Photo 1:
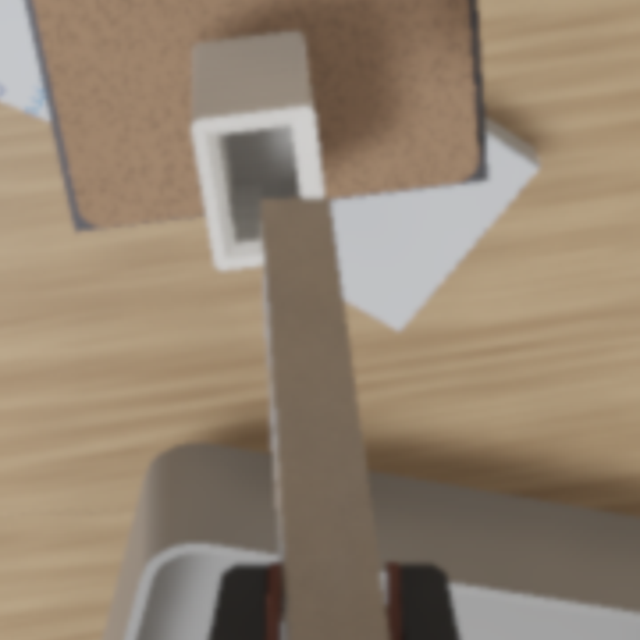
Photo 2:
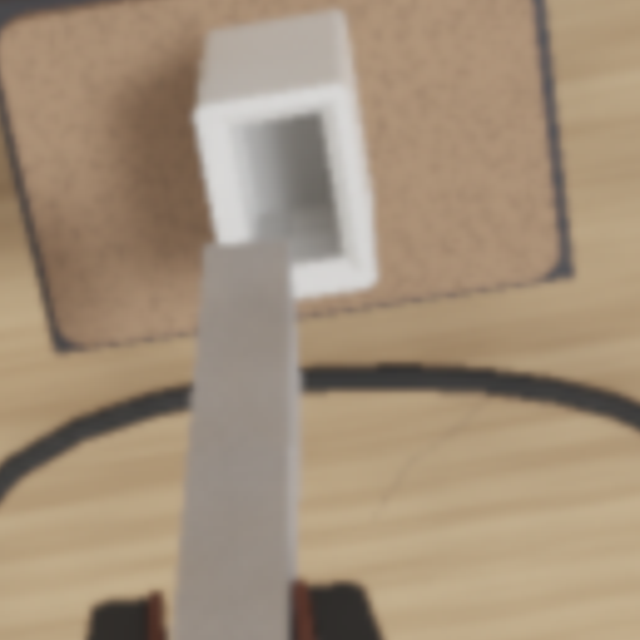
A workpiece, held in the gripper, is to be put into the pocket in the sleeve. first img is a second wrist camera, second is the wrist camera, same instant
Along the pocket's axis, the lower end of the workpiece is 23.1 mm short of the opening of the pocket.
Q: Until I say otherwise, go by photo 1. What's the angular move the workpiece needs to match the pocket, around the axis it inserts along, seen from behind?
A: 6 degrees counterclockwise
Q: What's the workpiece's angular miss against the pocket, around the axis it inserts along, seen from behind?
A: 6 degrees clockwise
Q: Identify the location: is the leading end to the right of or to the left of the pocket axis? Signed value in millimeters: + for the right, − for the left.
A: 4
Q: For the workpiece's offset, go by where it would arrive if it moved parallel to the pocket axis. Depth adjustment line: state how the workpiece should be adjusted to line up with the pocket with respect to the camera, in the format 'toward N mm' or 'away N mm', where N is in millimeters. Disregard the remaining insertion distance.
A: away 3 mm
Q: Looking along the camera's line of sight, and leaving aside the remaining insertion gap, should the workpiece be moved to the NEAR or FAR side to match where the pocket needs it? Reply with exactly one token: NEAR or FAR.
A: FAR
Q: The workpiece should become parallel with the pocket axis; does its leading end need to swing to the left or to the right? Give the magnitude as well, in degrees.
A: 0 degrees
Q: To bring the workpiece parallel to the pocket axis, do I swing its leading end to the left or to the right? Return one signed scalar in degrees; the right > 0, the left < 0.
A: 0
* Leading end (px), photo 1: [296, 252]
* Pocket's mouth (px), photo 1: [263, 190]
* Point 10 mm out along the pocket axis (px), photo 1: [265, 225]
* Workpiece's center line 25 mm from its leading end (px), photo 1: [306, 359]
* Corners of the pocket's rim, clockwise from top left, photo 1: [217, 139], [292, 129], [306, 240], [234, 249]
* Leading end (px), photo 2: [252, 312]
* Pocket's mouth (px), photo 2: [287, 198]
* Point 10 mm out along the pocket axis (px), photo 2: [286, 233]
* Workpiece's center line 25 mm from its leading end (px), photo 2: [248, 421]
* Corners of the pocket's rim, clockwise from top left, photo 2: [227, 130], [322, 115], [345, 264], [254, 277]
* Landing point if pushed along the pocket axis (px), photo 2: [256, 227]
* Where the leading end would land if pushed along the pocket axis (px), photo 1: [288, 169]
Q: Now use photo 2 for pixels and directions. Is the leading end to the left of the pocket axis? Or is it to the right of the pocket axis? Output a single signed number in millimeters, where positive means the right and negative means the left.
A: -3
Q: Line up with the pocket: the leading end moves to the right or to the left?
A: Right
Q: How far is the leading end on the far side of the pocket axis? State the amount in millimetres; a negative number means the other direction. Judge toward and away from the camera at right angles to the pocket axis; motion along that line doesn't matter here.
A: 4
